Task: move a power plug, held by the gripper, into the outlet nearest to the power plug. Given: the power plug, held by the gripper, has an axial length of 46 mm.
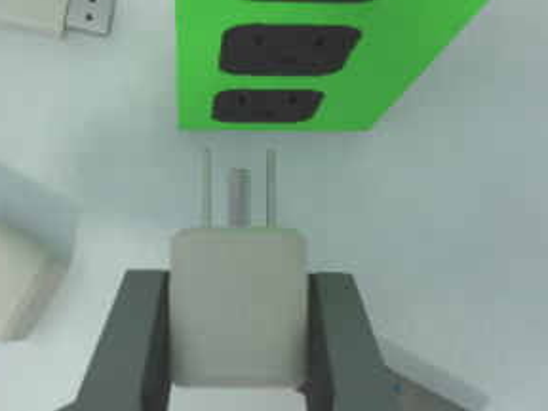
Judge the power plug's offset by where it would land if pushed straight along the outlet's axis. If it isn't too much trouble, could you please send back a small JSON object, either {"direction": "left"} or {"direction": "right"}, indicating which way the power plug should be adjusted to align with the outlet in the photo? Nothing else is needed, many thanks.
{"direction": "right"}
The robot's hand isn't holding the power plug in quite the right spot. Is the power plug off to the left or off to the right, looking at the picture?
It's off to the left.
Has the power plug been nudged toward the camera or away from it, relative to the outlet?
Toward it
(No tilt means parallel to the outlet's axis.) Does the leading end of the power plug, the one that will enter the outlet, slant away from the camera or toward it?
away
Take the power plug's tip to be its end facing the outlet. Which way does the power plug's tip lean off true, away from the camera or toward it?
Away
